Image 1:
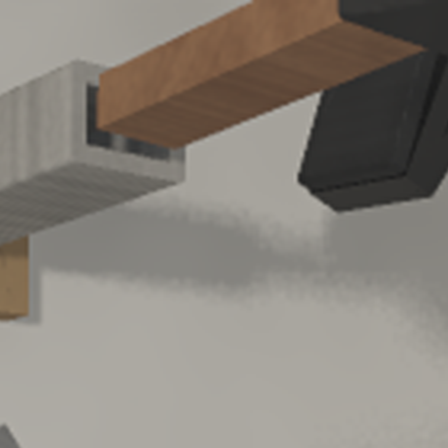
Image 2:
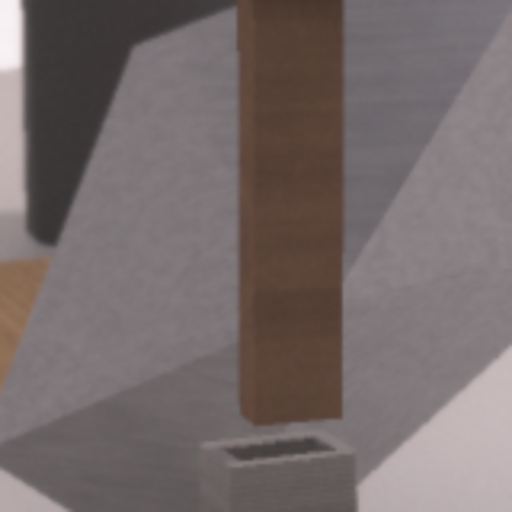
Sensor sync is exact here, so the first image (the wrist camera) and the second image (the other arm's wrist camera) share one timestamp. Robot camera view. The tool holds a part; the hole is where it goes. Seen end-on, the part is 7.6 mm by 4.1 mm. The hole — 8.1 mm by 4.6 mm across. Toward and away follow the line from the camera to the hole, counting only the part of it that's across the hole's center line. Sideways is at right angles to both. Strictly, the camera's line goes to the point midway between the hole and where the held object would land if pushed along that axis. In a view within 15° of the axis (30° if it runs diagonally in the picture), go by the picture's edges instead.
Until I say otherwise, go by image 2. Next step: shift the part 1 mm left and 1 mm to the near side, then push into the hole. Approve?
No. Roll the part 3 degrees counterclockwise, as seen from its rear end. Then make that move, and guide it straight in.
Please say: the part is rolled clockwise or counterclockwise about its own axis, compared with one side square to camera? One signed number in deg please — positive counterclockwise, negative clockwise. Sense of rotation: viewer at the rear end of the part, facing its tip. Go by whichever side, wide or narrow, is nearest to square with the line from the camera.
19
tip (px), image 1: (137, 112)
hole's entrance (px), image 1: (130, 122)
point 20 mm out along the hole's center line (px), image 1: (305, 52)
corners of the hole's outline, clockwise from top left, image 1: (88, 83), (170, 101), (170, 160), (88, 143)
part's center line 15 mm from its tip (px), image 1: (268, 55)
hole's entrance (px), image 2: (277, 447)
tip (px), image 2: (290, 415)
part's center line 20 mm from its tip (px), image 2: (290, 175)
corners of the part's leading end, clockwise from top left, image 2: (239, 413), (325, 405), (342, 418), (255, 426)
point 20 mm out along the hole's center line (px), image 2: (274, 206)
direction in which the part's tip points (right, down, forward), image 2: [0.01, 0.99, 0.13]
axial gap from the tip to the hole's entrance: 3 mm
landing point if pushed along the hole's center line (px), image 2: (291, 446)
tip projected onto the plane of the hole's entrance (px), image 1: (117, 120)
